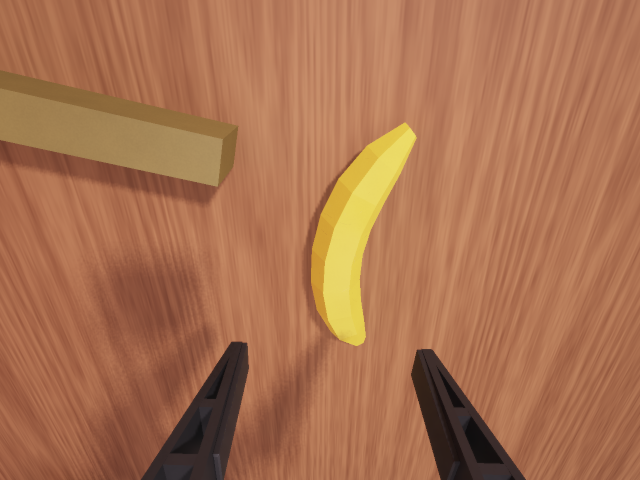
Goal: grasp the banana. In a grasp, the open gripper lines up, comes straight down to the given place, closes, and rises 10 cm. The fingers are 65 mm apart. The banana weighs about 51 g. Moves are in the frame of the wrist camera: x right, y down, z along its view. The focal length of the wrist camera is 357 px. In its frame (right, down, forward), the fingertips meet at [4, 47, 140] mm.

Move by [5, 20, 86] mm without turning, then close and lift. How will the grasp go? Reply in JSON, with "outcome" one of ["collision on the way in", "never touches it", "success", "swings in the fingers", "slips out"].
{"outcome": "slips out"}
